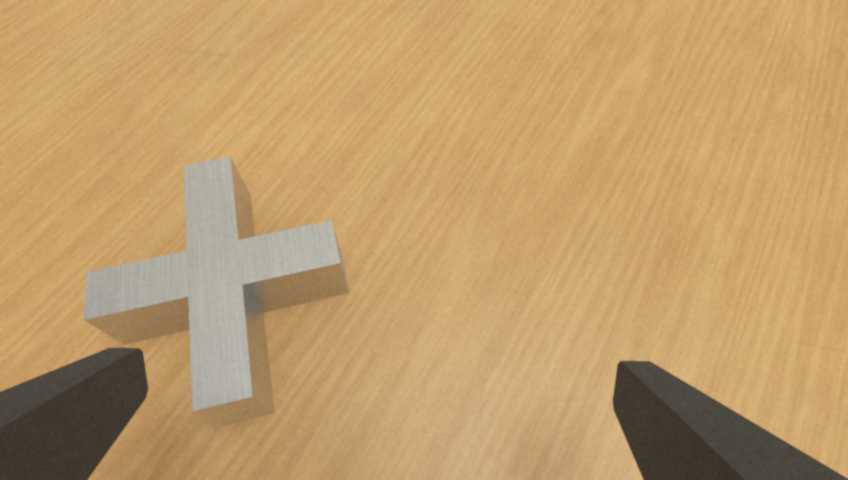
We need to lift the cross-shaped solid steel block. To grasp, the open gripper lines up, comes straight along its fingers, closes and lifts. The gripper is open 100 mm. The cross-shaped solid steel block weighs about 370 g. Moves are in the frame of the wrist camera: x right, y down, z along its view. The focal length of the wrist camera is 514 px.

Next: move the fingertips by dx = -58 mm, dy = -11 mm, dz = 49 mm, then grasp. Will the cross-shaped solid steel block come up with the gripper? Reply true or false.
true
